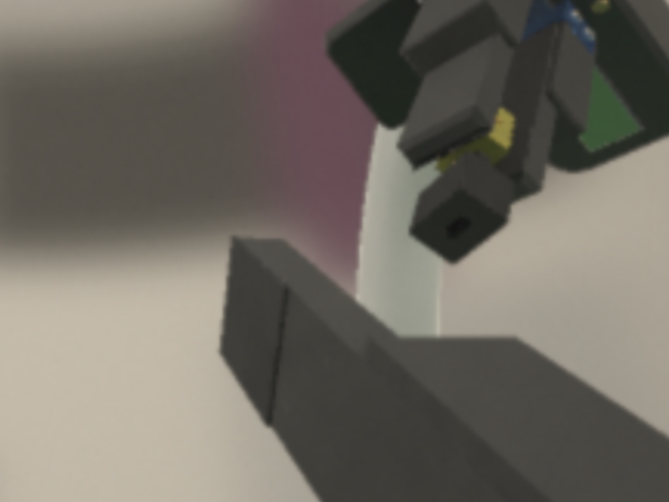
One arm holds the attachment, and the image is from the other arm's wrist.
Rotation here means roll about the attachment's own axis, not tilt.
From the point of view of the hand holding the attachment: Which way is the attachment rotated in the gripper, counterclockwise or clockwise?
Clockwise

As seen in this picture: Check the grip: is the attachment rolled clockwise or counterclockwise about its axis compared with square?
Counterclockwise

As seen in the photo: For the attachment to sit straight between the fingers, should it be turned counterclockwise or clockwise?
Clockwise

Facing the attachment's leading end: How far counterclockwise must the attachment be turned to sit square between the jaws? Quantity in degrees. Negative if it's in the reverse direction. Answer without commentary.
-16
